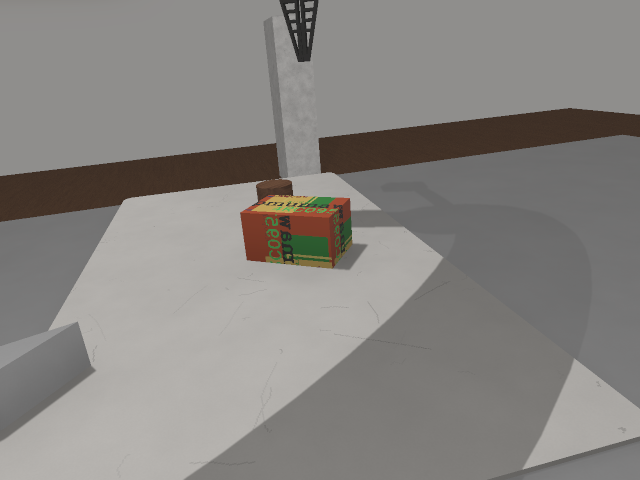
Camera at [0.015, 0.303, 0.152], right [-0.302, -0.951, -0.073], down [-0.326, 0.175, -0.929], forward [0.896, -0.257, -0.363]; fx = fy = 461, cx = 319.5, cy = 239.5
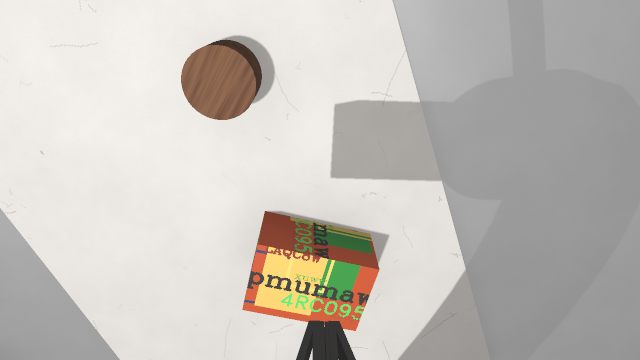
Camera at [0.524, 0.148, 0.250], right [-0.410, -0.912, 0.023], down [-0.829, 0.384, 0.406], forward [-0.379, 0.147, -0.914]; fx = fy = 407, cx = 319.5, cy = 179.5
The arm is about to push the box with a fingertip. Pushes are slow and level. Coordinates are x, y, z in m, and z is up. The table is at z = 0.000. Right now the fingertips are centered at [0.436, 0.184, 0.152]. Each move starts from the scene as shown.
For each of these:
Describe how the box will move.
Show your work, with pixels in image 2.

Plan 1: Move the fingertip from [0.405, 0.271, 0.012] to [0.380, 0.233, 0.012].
Center of mass: [309, 269]
Path: [219, 251] to [285, 259]
The line of the push goes through the center of mass.
That leaves almost no lever to turn it.
Answer: It slides along with almost no turn.

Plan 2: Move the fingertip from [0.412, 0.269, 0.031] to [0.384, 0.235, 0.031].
Center of mass: [309, 269]
Path: [211, 259] to [277, 272]
The line of the push goes through the center of mass.
That leaves almost no lever to turn it.
Answer: It slides along with almost no turn.

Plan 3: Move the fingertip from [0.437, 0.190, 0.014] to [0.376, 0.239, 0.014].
Center of mass: [309, 269]
Path: [306, 168] to [280, 267]
Looking along the push, its line passes 0.019 m right of the center of mass.
Pushing on the right turns it counterclockwise.
Answer: It slides, and turns counterclockwise by about 40° (seen from above).
